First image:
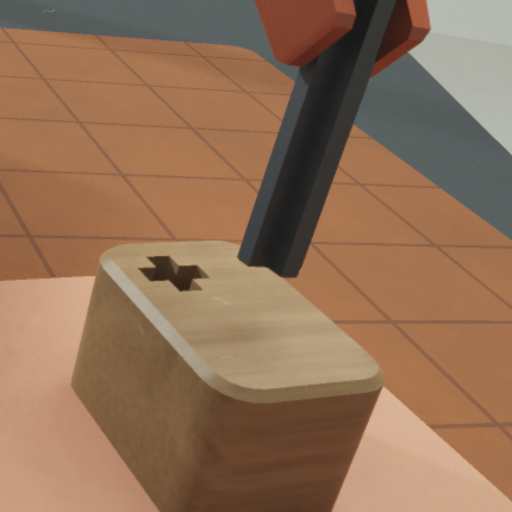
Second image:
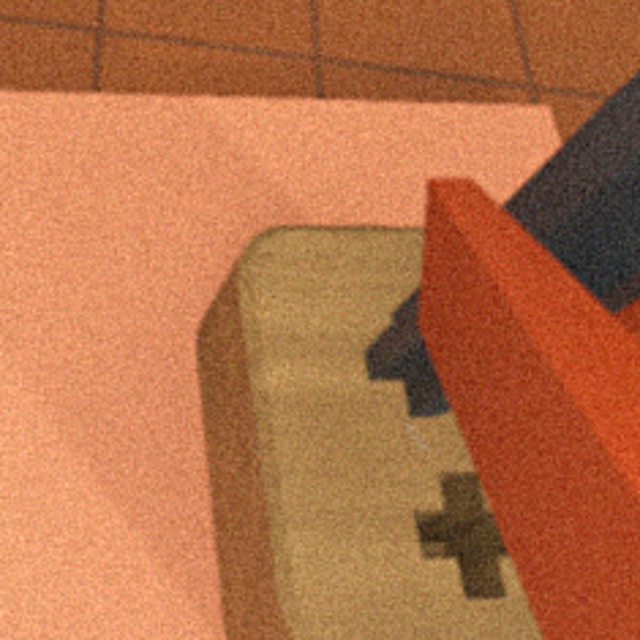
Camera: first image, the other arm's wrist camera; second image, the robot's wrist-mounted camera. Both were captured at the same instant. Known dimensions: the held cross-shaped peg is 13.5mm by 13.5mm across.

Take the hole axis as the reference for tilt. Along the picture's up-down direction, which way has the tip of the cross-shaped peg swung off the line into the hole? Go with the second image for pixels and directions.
Upward

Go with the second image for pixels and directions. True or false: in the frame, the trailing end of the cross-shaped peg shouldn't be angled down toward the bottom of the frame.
True

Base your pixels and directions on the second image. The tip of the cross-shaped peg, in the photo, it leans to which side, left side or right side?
right

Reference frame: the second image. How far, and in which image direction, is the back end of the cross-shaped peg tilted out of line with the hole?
6° to the left

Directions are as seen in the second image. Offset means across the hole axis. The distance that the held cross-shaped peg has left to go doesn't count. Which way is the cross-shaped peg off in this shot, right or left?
It's off to the left.

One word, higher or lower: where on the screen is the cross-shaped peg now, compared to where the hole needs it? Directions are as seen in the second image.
higher

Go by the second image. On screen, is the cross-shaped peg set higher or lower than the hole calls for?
higher
